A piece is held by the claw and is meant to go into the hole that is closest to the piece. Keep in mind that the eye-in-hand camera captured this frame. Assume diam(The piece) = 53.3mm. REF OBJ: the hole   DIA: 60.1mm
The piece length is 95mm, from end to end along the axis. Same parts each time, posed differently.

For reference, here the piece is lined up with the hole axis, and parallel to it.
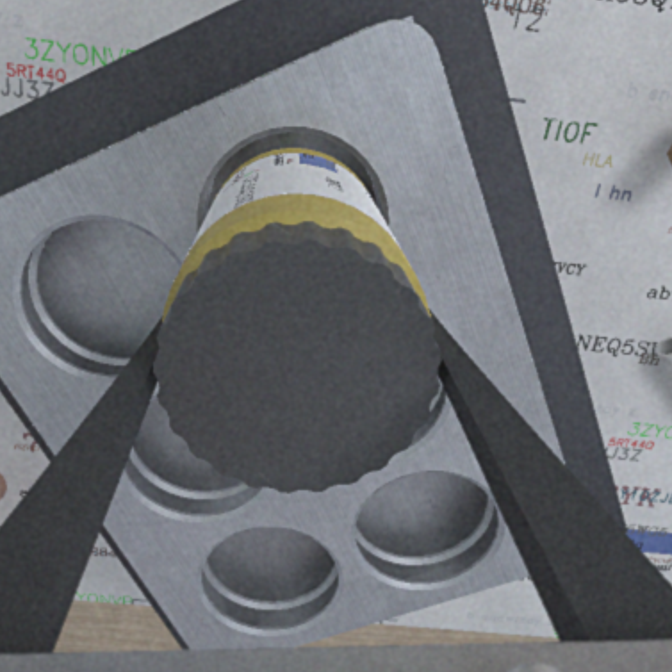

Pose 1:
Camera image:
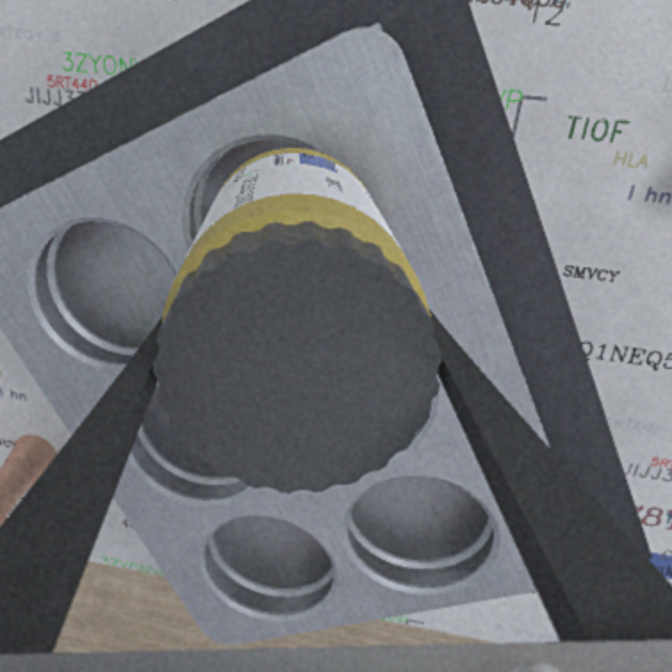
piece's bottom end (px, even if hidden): [293, 231]
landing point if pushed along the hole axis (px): [298, 221]
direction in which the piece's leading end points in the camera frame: [0.00, -0.38, 0.92]

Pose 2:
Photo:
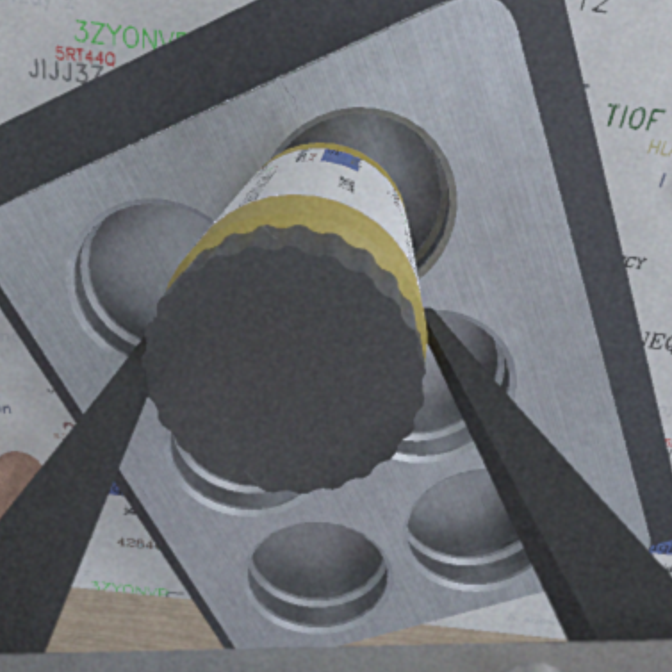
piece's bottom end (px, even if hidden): [321, 226]
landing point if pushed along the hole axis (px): [321, 224]
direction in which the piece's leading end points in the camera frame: [0.13, -0.40, 0.91]

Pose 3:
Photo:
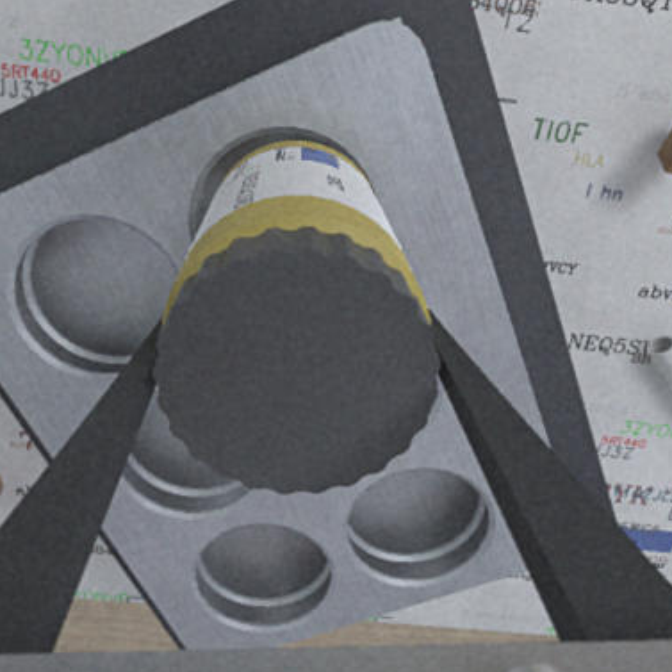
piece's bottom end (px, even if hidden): [295, 224]
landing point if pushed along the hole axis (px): [294, 217]
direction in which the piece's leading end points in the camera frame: [0.01, -0.41, 0.91]
